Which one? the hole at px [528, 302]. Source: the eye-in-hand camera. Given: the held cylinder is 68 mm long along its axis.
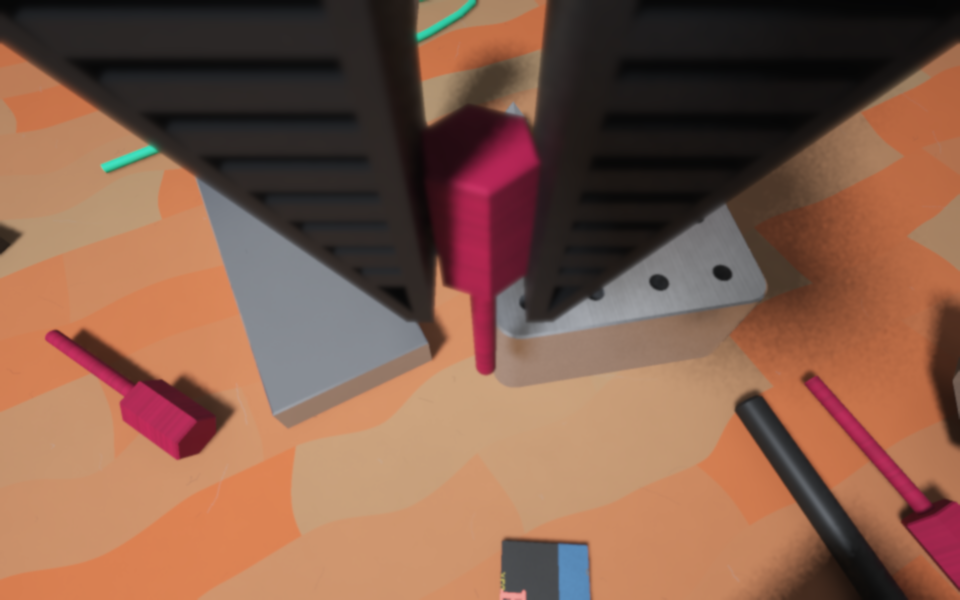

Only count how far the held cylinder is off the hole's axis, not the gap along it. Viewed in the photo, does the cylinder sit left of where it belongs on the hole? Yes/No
Yes
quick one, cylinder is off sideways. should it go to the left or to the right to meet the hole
to the right
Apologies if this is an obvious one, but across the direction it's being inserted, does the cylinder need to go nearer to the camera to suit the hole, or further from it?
further
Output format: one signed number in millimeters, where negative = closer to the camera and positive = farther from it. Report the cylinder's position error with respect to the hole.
-25
